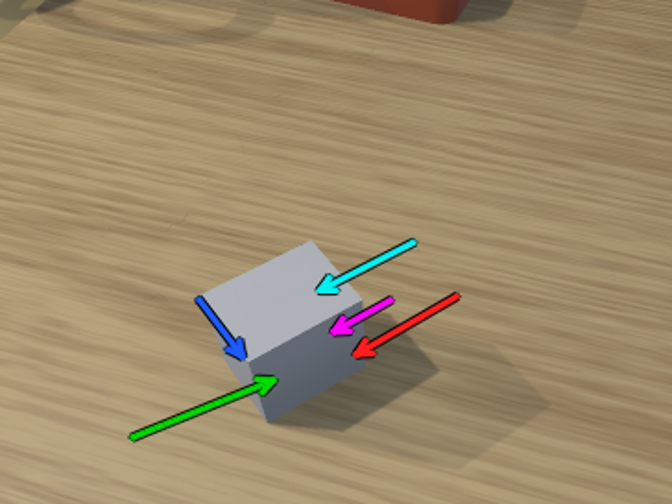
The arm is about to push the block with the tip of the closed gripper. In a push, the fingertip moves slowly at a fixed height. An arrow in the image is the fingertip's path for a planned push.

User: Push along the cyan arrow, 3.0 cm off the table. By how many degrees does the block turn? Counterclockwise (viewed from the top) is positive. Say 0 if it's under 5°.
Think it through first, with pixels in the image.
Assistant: The push goes from (413, 242) to (319, 290).
In the image, it goes mostly left.
The center of mass is at (289, 332). Projected to the push's height, it's at (283, 307).
The push's line passes through the center of mass.
Pushing left, through the center of mass, slides it with almost no turn.
Answer: 0
